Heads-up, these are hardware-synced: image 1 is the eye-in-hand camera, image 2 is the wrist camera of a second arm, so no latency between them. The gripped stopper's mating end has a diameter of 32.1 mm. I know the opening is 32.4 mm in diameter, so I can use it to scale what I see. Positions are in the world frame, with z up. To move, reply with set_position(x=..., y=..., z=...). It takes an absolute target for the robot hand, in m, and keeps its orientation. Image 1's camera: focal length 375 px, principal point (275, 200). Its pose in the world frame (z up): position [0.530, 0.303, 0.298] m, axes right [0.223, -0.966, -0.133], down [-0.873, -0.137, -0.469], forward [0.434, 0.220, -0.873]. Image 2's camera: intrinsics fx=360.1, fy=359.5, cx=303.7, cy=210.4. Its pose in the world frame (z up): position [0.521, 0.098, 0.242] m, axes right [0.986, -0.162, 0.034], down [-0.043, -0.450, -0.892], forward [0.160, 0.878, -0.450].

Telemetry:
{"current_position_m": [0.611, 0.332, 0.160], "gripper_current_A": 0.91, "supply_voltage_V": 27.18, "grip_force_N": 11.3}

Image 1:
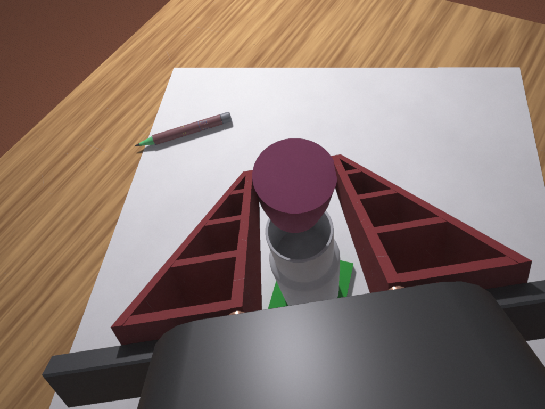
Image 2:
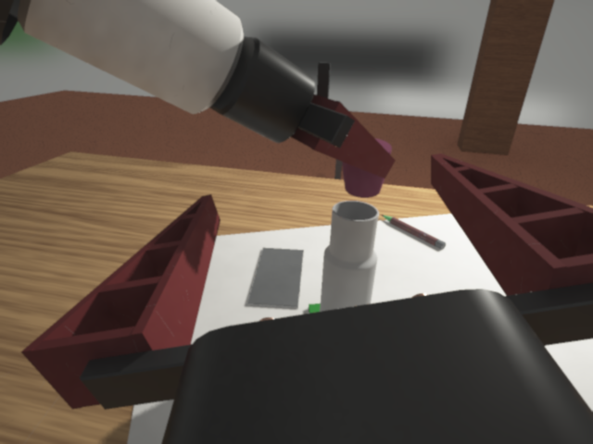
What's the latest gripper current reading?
0.91 A
